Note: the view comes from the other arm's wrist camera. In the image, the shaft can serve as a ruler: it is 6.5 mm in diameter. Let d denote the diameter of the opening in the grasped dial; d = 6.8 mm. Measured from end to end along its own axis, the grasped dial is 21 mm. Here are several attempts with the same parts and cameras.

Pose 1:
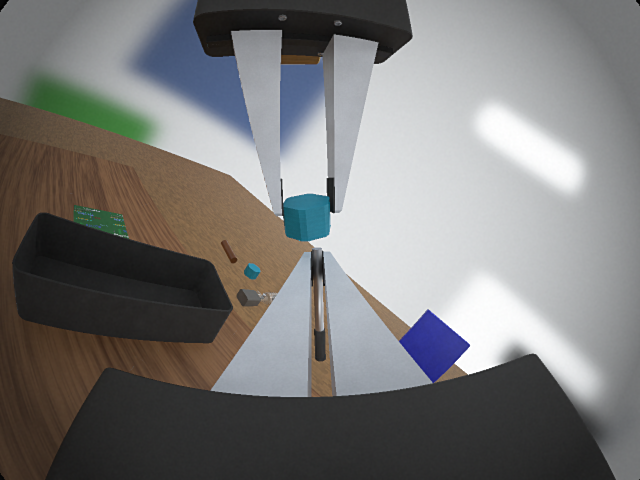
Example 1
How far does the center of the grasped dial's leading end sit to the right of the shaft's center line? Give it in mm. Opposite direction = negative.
-5.2

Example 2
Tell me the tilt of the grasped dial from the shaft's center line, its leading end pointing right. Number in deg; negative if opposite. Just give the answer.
2
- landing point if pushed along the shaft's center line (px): [309, 248]
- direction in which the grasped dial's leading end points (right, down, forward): [0.05, 0.88, 0.48]
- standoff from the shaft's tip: 12.0 mm

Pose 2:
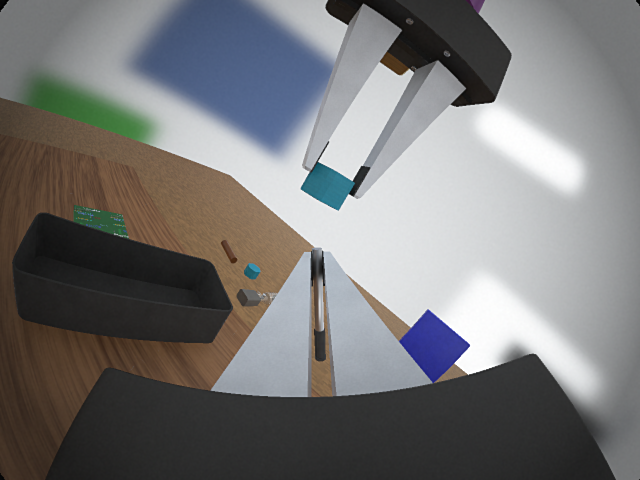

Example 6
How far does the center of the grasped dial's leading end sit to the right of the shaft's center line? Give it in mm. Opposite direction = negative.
3.0

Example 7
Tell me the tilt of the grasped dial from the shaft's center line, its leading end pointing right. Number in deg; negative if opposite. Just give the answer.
-31
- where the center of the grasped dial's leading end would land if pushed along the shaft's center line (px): [321, 246]
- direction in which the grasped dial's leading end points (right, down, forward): [-0.49, 0.84, 0.21]
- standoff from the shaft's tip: 32.1 mm

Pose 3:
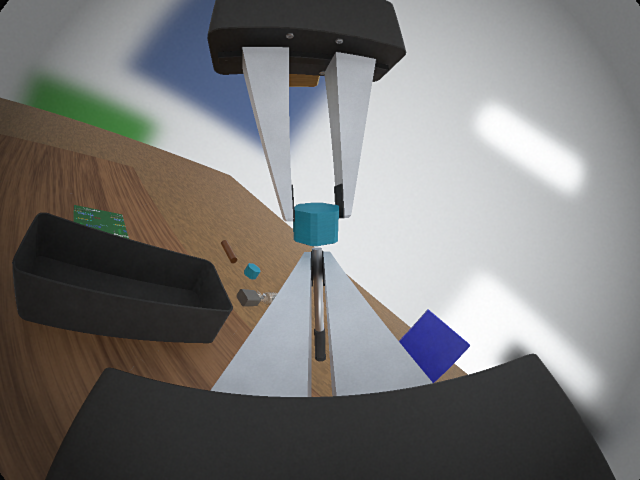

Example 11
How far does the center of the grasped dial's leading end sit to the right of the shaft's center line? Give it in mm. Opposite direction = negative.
-0.3

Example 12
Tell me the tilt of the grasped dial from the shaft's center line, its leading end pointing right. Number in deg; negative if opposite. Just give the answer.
-2
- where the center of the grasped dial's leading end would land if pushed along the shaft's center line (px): [316, 248]
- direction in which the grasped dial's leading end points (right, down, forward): [-0.02, 0.93, 0.37]
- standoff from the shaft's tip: 7.0 mm

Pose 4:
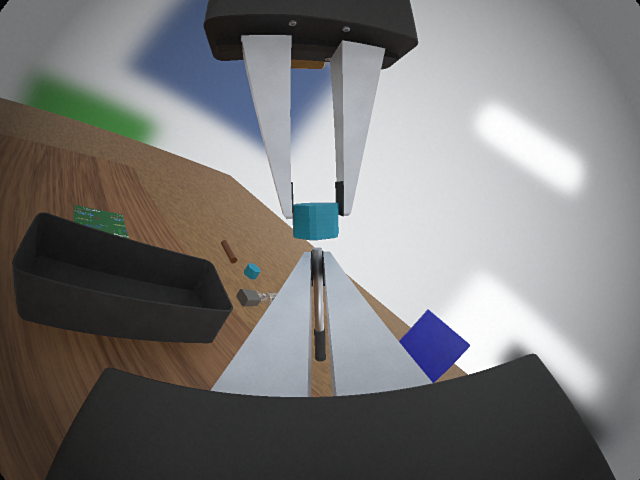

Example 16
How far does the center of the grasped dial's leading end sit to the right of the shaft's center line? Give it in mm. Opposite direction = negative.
0.0

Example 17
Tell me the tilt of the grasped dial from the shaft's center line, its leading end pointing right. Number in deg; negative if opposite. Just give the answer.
0
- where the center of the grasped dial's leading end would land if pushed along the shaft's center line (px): [317, 248]
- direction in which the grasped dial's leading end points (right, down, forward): [0.02, 0.97, 0.22]
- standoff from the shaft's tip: 8.9 mm

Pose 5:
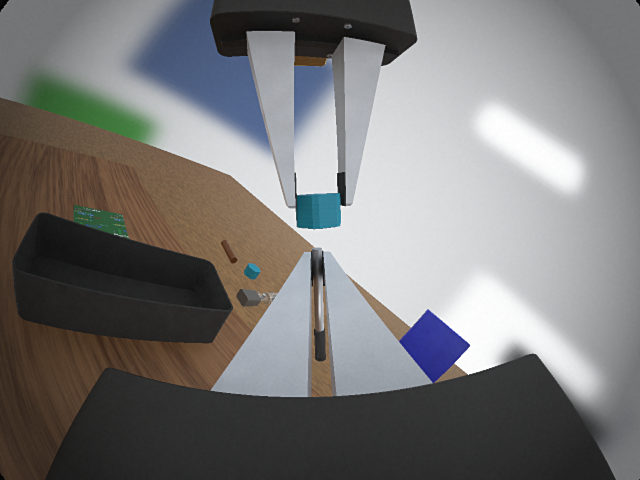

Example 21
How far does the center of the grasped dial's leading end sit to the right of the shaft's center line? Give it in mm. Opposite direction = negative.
2.1

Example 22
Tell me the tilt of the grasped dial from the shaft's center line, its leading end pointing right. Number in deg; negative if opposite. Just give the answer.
1
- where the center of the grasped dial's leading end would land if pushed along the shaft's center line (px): [320, 246]
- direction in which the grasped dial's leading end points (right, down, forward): [0.04, 0.97, 0.23]
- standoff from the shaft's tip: 15.0 mm
